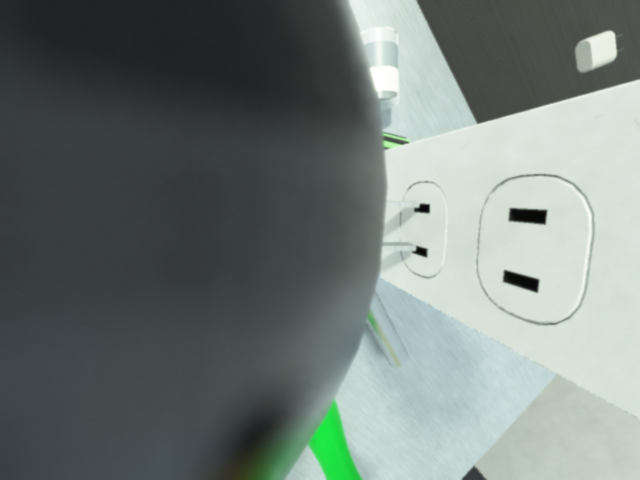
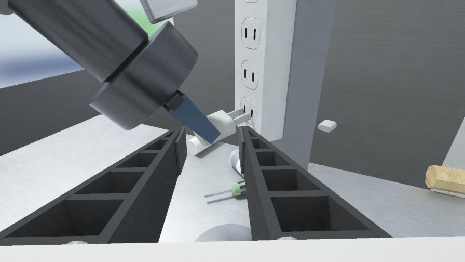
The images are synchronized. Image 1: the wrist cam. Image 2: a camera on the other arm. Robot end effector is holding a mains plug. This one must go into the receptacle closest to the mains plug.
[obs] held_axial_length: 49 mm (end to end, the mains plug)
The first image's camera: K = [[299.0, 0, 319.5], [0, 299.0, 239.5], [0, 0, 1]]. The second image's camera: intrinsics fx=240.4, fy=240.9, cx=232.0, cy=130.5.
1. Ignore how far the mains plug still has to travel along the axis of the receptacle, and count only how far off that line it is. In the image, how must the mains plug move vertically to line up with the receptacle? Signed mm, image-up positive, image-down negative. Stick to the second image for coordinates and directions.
+1.3 mm
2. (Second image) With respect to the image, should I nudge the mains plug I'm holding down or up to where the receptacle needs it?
up
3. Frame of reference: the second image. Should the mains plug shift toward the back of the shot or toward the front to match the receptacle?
Toward the front
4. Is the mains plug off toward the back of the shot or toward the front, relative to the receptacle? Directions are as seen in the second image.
Toward the back
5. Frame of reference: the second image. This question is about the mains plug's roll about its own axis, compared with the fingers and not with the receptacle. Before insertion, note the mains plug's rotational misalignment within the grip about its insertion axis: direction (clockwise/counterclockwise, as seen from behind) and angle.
Clockwise, 11°
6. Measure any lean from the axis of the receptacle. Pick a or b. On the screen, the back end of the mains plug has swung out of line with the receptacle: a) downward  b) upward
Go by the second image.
a
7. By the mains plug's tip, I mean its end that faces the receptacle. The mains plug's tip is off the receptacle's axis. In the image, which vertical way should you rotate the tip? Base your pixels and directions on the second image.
Down
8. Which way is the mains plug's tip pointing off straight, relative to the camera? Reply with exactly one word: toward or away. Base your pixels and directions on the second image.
toward
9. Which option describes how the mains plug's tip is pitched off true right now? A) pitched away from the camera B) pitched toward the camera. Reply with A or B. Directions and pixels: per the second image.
B
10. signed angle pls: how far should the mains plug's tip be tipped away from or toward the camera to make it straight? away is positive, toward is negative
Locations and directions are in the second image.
+6°
